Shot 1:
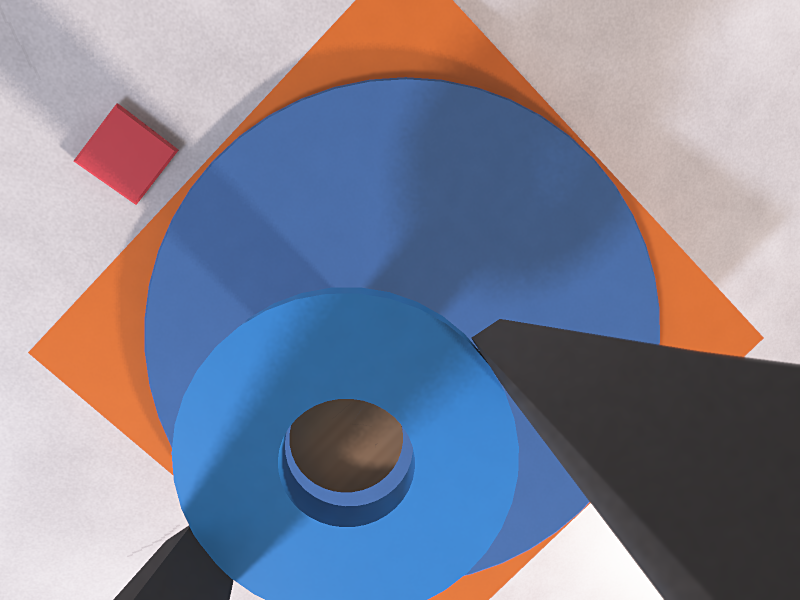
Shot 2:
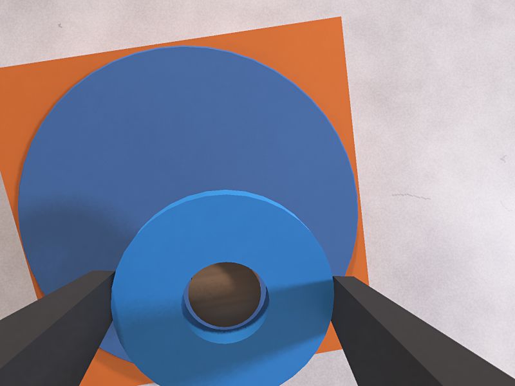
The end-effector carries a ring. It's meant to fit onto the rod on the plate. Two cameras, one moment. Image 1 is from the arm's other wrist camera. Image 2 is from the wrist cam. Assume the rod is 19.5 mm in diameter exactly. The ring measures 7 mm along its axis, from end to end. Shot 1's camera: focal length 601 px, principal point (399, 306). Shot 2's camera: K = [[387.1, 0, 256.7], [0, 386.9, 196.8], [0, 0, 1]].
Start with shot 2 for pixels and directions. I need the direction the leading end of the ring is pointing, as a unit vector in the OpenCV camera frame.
[-0.10, -0.19, 0.98]

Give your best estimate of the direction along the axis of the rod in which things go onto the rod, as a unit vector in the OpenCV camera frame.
[-0.06, -0.19, 0.98]

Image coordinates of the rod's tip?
(224, 293)

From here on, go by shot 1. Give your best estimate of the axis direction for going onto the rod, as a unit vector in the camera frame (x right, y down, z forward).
[-0.05, -0.15, 0.99]

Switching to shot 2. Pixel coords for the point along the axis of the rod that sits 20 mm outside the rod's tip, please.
(223, 333)

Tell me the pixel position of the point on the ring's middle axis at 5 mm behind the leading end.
(225, 300)

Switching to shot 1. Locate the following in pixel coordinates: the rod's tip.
(346, 439)

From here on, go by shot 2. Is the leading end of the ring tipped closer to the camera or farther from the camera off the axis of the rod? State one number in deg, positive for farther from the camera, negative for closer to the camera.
0.2

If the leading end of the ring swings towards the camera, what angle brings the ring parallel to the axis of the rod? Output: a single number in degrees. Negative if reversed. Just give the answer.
0.2

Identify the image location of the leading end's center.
(225, 292)

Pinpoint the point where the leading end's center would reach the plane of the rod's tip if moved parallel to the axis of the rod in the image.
(225, 290)

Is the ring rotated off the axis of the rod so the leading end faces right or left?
left

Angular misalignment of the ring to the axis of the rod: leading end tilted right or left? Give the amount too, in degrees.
left, 2.2 degrees

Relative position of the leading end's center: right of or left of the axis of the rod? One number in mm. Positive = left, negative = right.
0

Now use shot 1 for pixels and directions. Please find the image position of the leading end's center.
(349, 447)

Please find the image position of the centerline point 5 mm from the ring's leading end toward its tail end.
(347, 459)

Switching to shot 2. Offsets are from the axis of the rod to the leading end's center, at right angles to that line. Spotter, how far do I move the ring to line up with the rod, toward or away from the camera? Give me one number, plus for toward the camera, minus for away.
-1 mm

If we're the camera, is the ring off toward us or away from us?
toward us

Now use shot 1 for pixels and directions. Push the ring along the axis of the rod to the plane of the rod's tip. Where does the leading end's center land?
(349, 444)

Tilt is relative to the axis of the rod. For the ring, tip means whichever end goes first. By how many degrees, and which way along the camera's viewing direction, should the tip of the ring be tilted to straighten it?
1.6° away from the camera

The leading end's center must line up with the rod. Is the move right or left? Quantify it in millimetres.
left, 1 mm

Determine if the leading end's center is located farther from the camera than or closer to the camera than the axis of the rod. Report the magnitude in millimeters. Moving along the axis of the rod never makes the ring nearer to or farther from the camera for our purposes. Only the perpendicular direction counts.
farther, 1 mm
